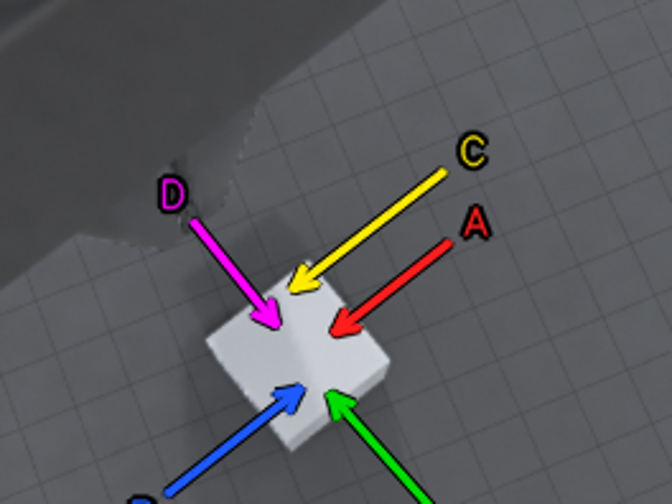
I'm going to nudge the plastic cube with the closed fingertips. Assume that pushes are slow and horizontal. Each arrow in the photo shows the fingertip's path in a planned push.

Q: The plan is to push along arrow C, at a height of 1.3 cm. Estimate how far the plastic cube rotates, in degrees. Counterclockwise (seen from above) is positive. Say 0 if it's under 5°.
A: 35
